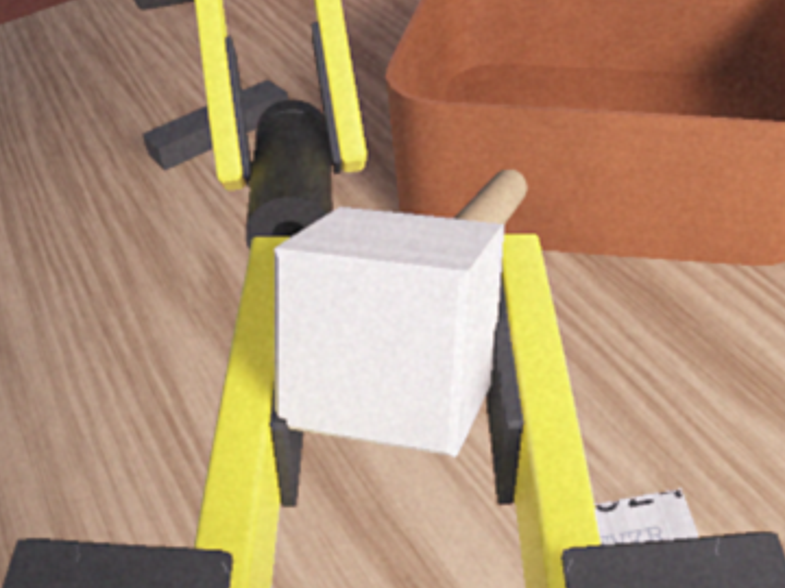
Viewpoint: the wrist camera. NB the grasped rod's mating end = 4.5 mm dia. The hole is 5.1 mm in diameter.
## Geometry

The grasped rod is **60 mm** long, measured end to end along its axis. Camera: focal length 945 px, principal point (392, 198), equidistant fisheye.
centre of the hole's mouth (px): (289, 236)
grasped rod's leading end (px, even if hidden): (509, 186)
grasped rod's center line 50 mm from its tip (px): (404, 309)
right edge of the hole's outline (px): (307, 233)
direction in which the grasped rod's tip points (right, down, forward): [0.27, -0.20, 0.94]
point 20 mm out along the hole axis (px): (288, 323)
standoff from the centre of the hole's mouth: 11 mm
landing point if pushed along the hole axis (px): (494, 147)
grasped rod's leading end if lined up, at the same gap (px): (288, 279)

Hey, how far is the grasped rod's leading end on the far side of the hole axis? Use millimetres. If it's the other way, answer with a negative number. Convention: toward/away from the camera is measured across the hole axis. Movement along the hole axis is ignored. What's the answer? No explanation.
-9

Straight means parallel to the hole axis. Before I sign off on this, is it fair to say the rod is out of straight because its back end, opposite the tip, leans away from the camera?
No

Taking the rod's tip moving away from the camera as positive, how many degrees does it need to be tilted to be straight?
-21°

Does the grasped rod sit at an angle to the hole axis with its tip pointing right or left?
right

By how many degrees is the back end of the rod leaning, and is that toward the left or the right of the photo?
18°, toward the left.
